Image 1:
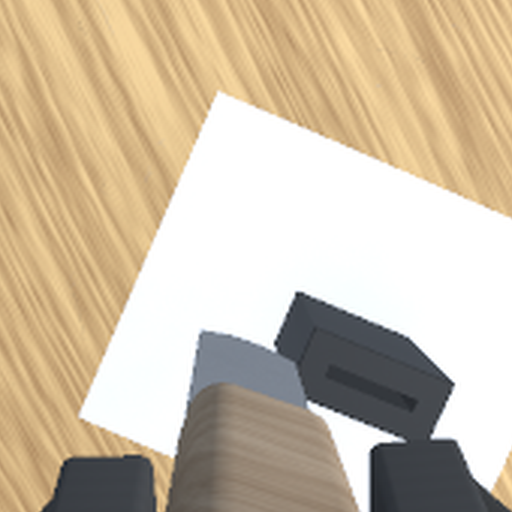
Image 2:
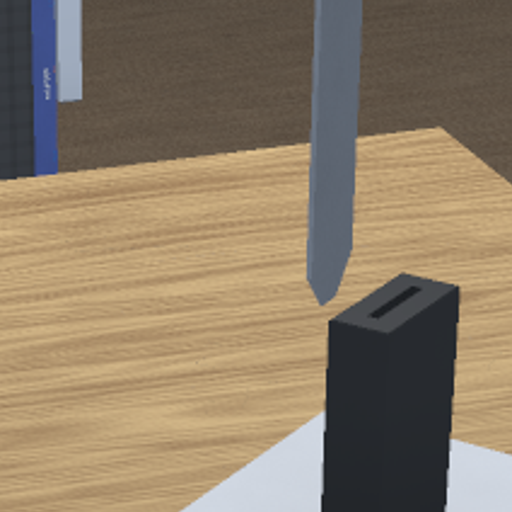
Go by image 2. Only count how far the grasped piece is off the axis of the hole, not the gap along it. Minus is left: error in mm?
-13.5 mm
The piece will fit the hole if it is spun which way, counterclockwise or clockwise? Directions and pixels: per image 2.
clockwise
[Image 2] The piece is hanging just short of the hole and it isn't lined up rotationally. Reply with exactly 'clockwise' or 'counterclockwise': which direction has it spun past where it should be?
counterclockwise
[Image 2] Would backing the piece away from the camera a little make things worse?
No
